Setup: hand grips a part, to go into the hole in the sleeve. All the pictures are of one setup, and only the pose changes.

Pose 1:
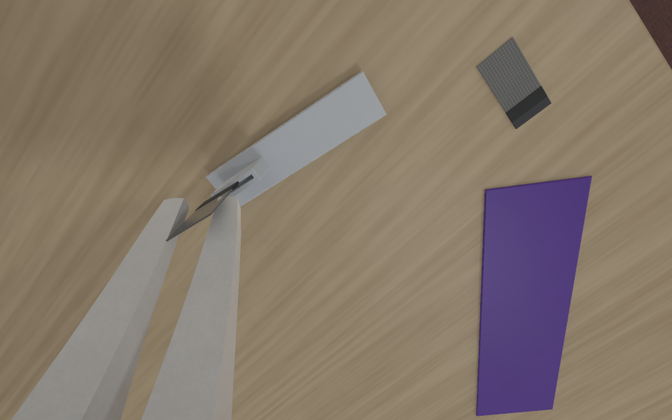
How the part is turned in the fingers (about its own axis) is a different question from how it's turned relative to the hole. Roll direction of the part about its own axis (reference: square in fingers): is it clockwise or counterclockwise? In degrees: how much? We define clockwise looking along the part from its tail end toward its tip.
Counterclockwise, 29 deg
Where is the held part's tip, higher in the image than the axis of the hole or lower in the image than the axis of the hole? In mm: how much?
Lower, 1 mm
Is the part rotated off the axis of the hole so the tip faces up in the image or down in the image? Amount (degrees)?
Down, 1 deg
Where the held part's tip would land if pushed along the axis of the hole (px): (223, 189)
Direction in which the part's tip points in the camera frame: [-0.03, -0.37, 0.93]

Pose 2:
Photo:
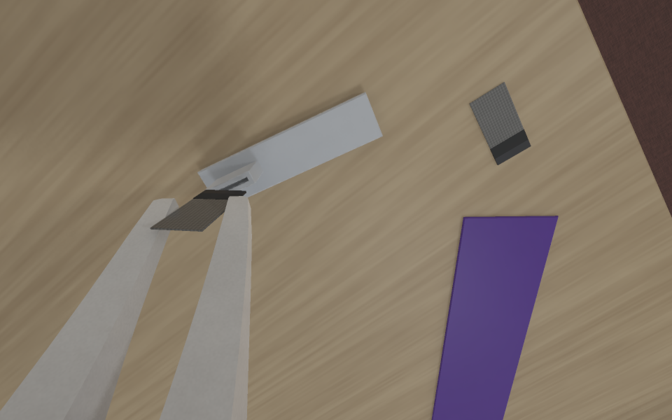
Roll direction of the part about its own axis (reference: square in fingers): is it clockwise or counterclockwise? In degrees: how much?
0 deg
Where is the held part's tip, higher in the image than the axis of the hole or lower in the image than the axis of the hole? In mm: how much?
0 mm
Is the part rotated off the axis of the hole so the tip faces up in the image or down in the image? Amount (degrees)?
Up, 2 deg
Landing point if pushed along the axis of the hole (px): (228, 188)
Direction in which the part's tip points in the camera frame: [0.14, -0.40, 0.91]

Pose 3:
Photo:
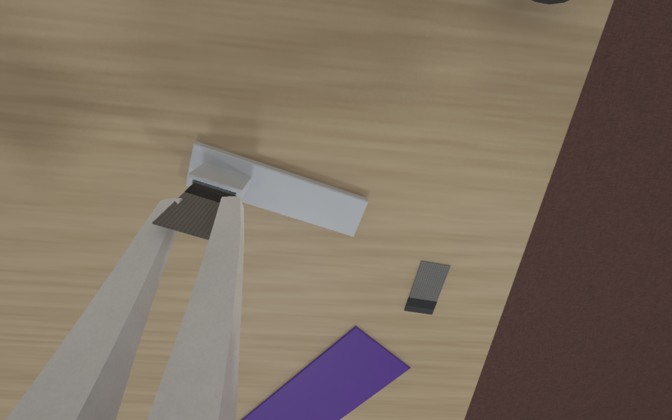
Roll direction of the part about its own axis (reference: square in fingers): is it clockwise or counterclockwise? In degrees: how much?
Clockwise, 22 deg
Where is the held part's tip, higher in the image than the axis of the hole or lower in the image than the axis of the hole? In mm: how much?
0 mm
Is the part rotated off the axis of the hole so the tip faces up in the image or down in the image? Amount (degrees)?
Up, 3 deg
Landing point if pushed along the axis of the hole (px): (218, 187)
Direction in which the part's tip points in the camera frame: [-0.03, -0.42, 0.91]

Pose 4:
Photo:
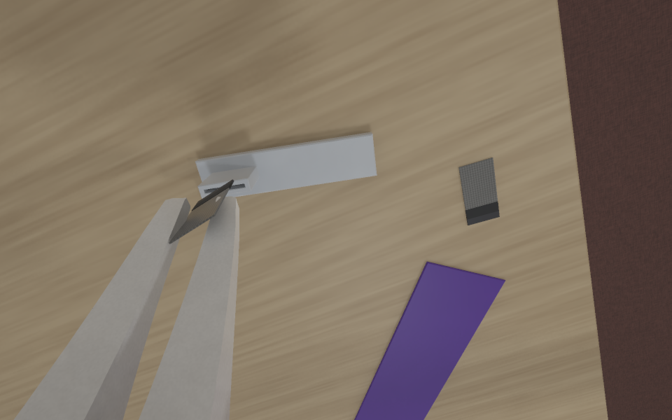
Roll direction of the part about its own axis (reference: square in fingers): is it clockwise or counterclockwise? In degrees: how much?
Counterclockwise, 30 deg
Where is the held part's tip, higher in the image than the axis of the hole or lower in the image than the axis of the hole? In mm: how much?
Higher, 2 mm
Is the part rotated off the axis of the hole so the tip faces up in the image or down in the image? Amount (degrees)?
0 deg
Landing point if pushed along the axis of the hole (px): (222, 183)
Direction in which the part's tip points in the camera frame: [-0.12, -0.39, 0.91]

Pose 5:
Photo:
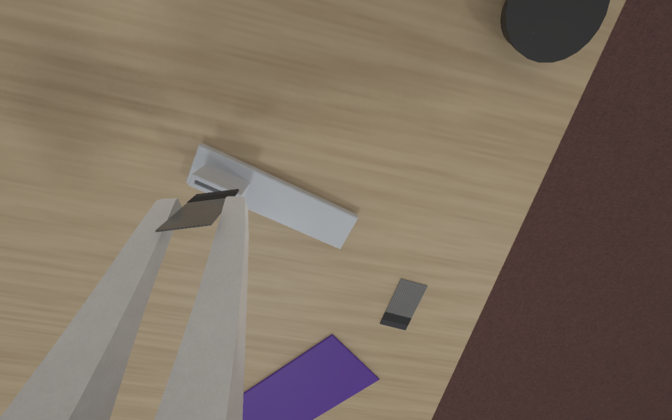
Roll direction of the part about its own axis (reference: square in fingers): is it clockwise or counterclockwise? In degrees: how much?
Counterclockwise, 6 deg
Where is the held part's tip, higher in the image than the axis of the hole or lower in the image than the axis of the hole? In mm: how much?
Higher, 2 mm
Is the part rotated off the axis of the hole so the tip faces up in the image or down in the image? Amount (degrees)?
0 deg
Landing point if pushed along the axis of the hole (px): (225, 185)
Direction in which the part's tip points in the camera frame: [-0.03, -0.37, 0.93]

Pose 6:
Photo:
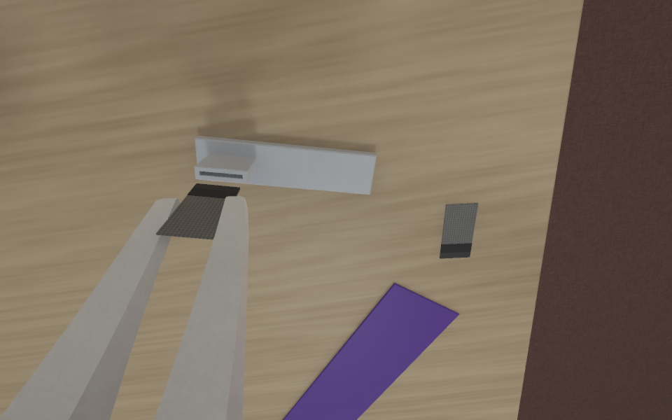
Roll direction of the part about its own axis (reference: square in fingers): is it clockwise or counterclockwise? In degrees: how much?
Clockwise, 7 deg
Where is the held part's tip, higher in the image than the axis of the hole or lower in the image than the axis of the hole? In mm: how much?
Lower, 1 mm
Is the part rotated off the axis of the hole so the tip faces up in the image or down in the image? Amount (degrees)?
Up, 5 deg
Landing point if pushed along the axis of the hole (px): (225, 178)
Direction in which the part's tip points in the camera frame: [0.00, -0.52, 0.86]

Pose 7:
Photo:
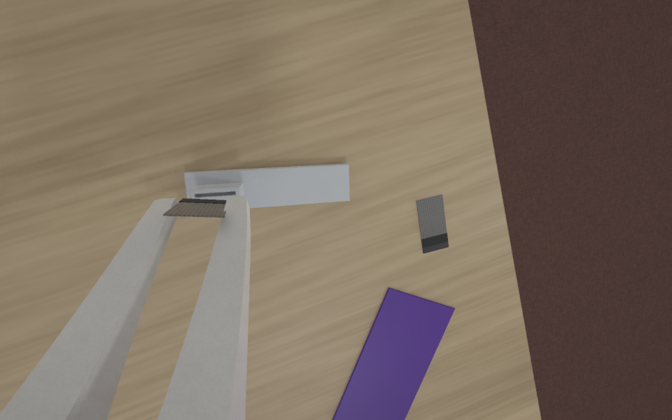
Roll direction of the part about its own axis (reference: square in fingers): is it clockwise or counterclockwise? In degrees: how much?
Clockwise, 7 deg
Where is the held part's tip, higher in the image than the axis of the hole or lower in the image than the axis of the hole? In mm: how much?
0 mm
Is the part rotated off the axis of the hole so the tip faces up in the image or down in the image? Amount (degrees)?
Down, 1 deg
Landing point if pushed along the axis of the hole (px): (214, 193)
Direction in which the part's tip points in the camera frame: [-0.27, -0.17, 0.95]

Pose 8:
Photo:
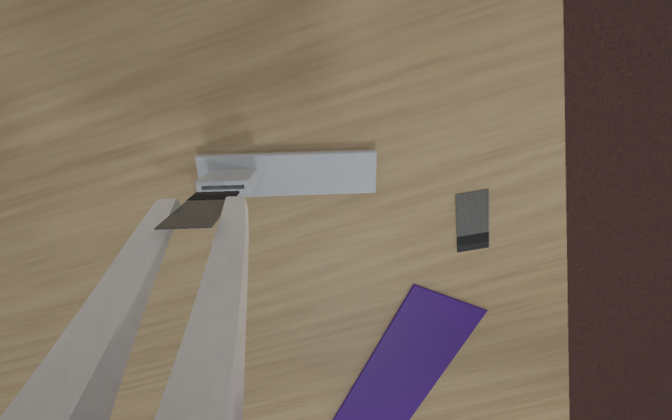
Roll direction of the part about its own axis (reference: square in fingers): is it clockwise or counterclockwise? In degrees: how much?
0 deg
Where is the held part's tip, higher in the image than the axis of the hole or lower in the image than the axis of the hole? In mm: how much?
0 mm
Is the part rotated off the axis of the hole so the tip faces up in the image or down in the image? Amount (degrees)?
0 deg
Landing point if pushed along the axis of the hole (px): (222, 187)
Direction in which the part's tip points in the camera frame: [-0.03, -0.37, 0.93]
